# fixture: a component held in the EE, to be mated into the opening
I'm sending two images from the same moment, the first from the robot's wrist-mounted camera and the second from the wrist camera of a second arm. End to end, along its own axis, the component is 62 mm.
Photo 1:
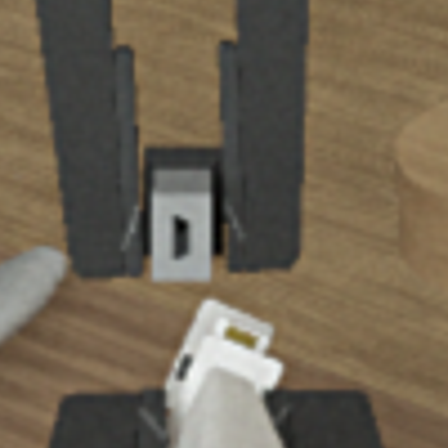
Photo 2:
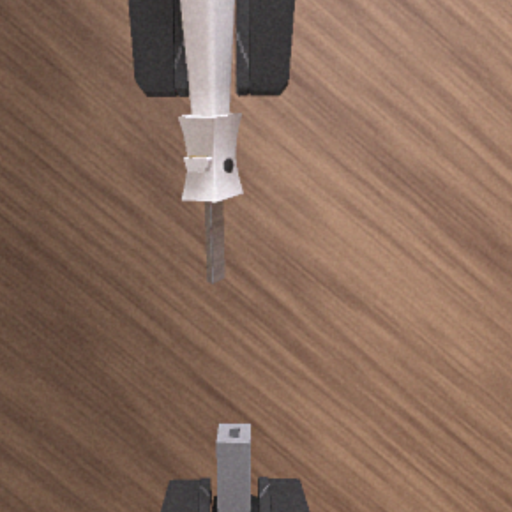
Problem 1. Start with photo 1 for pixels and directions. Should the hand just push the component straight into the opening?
No. Twist the component 24.1° anticlockwise, as seen from its back end. Shift the component 3.3 mm to the left and 2.5 mm toward the top of the picture. Then push it straight in.
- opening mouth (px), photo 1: [181, 237]
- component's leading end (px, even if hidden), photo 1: [214, 327]
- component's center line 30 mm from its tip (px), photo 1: [219, 414]
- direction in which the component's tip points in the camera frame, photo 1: [-0.01, -0.26, 0.97]
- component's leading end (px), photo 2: [215, 280]
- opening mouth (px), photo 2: [234, 432]
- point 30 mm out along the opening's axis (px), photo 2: [232, 275]
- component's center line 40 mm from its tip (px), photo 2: [208, 28]
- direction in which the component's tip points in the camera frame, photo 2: [0.02, 0.90, 0.44]
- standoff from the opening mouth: 28.6 mm
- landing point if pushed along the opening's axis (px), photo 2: [217, 427]
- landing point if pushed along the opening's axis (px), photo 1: [212, 260]

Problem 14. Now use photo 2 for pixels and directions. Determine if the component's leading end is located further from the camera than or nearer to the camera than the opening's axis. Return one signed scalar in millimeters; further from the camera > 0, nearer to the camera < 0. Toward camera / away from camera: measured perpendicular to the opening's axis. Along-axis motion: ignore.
+2.7

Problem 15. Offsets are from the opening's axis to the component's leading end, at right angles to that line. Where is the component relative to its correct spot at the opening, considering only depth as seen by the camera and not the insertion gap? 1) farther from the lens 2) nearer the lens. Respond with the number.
1

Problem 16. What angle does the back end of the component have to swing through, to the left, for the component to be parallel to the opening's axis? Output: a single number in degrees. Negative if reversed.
-0.5
